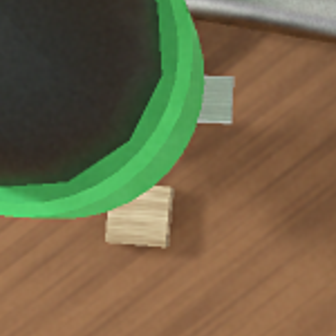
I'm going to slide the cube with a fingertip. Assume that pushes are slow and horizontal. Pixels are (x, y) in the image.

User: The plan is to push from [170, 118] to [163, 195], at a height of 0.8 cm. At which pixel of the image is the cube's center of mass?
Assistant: [140, 214]

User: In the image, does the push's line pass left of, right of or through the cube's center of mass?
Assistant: Right of it

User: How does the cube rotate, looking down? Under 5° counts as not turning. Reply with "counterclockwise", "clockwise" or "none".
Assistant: clockwise
